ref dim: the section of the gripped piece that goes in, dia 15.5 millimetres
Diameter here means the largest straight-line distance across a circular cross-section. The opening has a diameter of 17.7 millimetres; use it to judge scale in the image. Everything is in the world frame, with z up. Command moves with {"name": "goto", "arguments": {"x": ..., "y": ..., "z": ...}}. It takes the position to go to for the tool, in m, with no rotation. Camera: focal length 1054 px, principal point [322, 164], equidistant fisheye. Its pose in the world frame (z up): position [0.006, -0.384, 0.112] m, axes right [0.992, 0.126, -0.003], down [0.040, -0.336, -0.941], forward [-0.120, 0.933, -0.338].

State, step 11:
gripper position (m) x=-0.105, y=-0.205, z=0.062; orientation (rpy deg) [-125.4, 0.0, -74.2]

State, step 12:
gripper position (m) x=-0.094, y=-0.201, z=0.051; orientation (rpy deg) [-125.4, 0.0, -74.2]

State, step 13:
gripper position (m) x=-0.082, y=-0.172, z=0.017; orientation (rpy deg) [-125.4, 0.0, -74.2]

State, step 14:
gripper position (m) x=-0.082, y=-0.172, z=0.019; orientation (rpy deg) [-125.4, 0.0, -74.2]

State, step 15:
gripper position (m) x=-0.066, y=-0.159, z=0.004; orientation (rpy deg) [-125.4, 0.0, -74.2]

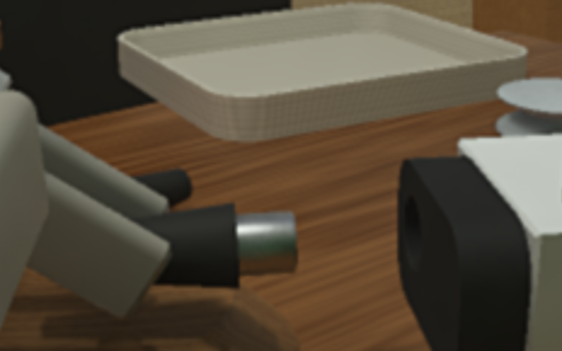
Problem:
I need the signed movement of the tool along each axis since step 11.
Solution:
x=0.039, y=0.046, z=-0.058
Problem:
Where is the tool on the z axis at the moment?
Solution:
0.004 m
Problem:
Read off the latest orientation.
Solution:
[-125.4, 0.0, -74.2]
